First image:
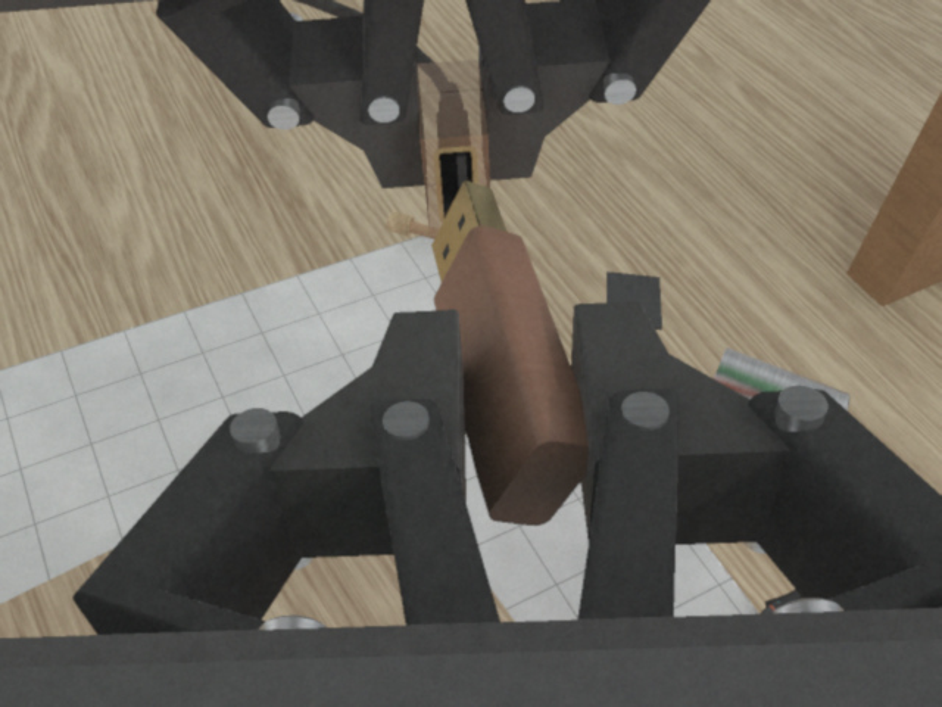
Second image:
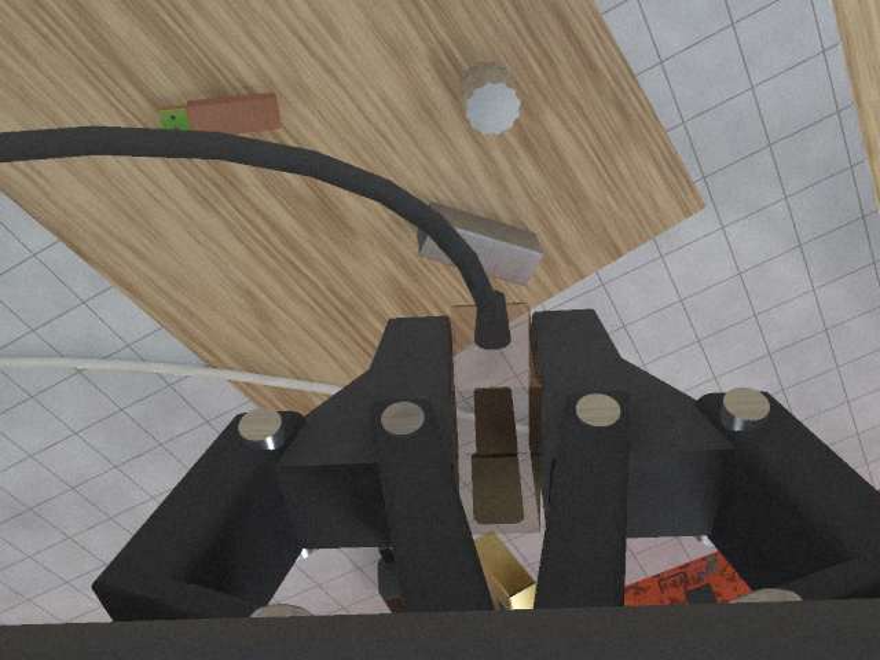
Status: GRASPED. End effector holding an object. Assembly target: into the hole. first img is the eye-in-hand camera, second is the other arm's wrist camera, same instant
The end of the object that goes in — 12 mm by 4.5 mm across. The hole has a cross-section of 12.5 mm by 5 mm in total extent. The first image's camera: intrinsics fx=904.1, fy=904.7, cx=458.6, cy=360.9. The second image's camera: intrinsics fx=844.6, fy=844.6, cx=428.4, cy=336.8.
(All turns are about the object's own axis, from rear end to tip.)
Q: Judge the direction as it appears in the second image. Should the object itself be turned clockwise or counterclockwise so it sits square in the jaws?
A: Clockwise
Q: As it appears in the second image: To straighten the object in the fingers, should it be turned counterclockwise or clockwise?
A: Clockwise
